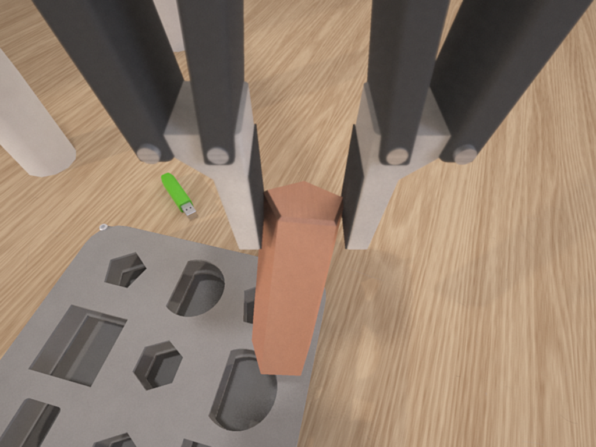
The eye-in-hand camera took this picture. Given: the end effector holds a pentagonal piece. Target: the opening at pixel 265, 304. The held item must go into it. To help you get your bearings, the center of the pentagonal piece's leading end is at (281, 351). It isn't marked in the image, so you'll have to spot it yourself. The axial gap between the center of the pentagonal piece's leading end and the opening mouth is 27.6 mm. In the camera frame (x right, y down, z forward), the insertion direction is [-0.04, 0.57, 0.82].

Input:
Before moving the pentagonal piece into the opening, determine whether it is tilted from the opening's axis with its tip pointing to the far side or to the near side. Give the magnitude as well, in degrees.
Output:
20 degrees to the near side
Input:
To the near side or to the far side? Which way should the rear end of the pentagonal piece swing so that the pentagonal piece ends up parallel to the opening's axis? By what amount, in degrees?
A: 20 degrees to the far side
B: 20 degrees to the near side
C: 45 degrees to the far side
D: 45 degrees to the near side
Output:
B
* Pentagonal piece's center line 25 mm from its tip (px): (286, 317)
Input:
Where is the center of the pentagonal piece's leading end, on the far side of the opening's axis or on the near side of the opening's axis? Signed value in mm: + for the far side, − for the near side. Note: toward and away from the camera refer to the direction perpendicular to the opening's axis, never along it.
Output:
-35.1
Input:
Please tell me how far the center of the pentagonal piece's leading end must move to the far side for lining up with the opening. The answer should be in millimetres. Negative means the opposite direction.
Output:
+35.1
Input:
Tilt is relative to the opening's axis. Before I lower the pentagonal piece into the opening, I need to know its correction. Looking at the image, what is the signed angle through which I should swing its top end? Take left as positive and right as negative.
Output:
8°
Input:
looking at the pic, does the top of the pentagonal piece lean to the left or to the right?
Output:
right
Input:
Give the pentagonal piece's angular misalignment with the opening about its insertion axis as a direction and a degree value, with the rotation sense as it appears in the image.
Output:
anticlockwise 13 deg
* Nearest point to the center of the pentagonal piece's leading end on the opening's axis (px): (263, 285)
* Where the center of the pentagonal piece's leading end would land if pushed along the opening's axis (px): (281, 364)
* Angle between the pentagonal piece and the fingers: 20 degrees
